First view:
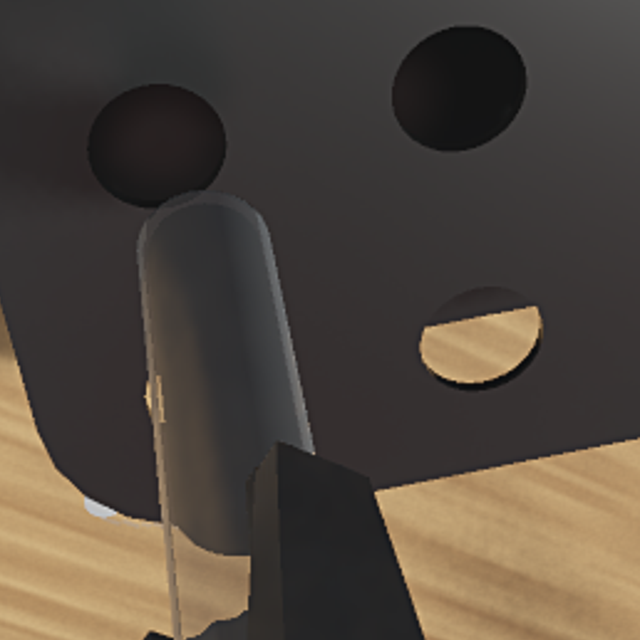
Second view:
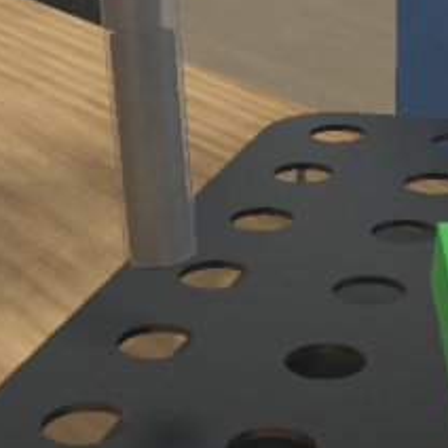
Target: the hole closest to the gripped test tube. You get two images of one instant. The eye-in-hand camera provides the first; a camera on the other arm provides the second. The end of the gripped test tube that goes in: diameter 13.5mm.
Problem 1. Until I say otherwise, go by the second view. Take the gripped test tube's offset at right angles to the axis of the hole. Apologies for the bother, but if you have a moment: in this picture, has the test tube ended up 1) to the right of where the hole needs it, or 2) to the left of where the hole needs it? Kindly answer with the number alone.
1

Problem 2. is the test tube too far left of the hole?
no

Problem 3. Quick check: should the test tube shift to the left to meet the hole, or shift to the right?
It should shift to the left.

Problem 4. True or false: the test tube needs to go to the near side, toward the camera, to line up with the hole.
False

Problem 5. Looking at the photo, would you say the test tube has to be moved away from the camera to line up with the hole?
Yes

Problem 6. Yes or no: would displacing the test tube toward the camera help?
No

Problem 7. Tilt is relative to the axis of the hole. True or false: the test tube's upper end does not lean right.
true

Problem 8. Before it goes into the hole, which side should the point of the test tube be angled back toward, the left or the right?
It should be angled back toward the left.

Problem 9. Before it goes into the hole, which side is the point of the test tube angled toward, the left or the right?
It's angled toward the right.
